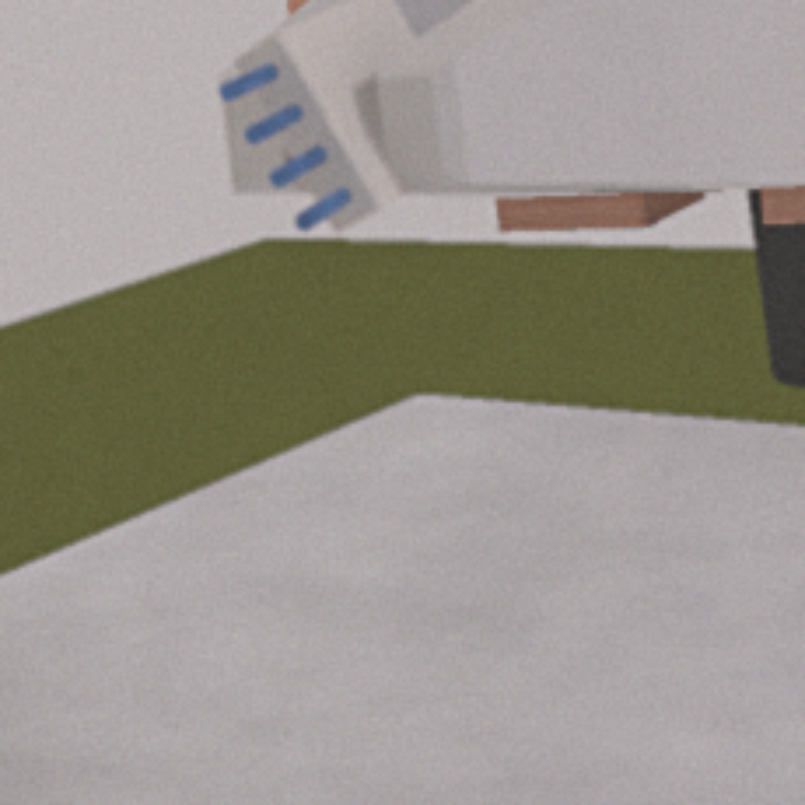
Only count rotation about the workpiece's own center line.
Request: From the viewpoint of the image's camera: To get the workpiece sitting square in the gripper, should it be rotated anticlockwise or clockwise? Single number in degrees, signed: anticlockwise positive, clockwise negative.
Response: -23
